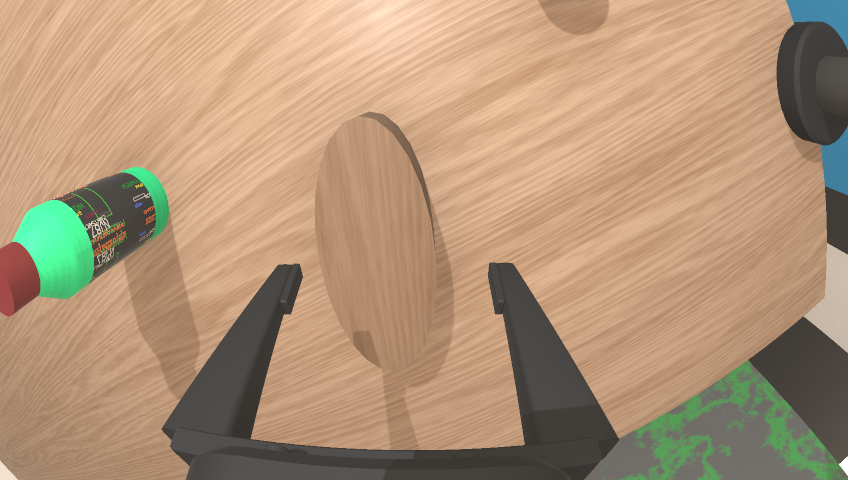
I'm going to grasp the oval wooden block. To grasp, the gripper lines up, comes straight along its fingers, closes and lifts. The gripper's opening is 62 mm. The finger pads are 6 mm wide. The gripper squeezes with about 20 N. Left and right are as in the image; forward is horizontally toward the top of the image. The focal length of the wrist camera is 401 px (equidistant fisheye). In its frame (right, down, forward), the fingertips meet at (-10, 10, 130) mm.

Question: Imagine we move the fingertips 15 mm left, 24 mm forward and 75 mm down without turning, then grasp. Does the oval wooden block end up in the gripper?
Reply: Yes

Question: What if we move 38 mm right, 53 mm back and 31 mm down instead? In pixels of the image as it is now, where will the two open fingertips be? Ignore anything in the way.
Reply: (416, 346) and (549, 341)

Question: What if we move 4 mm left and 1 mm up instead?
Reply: (289, 271) and (476, 270)
